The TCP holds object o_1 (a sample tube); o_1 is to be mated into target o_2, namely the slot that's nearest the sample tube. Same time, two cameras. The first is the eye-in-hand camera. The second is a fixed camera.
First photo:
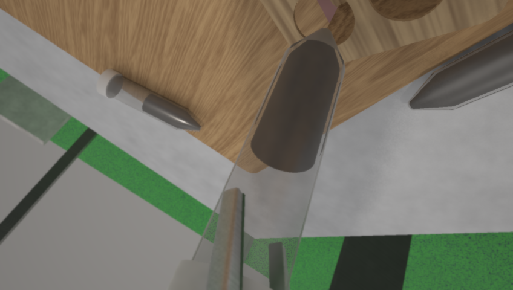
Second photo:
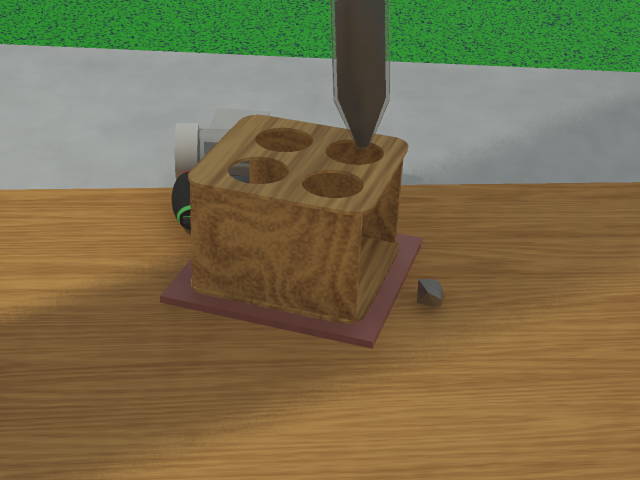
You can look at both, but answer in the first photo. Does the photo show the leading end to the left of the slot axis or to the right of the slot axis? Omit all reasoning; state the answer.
right
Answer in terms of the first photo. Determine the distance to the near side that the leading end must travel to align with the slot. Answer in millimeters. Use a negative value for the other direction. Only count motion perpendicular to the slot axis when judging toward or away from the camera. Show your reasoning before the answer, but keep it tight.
The first photo: leading end at [324, 34], slot at [322, 20]
The second photo: leading end at [362, 146], slot at [354, 151]
Let g be the gap along the axis, d the offset away from the first photo's camera, and s the offset to the right in the first photo
s ≈ 3.5 mm
In the first photo it looks 4.8 mm out along the axis: 0.59 g + 0.81 d - 0.02 s = 4.8
In the second photo it looks 2.8 mm out along the axis: 0.9 g + 0.17 d + 0.4 s = 2.8
Solving: g = 0.5 mm, d = 5.7 mm
Answer: 5.7
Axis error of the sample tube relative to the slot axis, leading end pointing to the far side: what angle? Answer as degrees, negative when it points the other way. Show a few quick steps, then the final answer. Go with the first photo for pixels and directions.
If it were straight, the sample tube would be seen about 38° from end-on
It's seen about 35° from end-on
Its rear end leans 38 - 35 = 3° to the near side, so its leading end points to the far side
Answer: 3
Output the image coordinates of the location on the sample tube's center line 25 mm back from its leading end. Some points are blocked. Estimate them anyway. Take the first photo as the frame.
[312, 68]
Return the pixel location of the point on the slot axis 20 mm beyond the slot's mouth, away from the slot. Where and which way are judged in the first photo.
[308, 47]
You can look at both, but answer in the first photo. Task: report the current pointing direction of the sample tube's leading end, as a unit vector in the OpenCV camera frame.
[0.32, -0.77, 0.54]
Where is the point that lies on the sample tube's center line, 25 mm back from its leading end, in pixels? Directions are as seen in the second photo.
[361, 98]
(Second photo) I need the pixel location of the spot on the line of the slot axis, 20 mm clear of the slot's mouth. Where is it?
[357, 113]
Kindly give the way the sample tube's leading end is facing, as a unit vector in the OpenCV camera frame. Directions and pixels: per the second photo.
[0.04, 0.89, 0.45]
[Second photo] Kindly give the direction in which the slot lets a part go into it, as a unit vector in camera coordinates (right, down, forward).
[-0.04, 0.86, 0.50]
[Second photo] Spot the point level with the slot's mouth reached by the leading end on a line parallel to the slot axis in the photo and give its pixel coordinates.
[362, 147]
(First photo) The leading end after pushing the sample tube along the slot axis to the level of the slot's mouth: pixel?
[324, 33]
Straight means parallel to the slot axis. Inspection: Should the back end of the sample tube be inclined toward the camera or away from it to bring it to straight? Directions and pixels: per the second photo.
The back end should be inclined 3° toward the camera.
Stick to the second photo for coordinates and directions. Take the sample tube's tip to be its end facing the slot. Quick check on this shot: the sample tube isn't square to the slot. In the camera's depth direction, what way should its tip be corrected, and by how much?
Away from the camera, 3°
